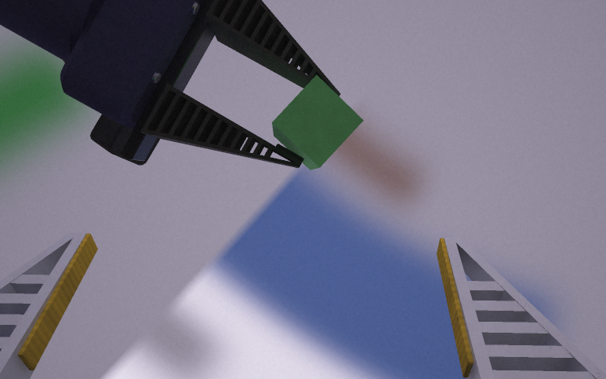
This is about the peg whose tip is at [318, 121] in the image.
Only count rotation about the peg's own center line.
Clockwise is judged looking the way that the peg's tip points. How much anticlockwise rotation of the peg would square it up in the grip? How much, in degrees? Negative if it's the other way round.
-14
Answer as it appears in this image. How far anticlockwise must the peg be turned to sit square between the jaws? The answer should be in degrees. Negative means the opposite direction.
14
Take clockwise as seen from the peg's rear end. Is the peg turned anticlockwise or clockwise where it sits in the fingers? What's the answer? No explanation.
Anticlockwise
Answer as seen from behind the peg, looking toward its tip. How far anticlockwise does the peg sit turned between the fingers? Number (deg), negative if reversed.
14
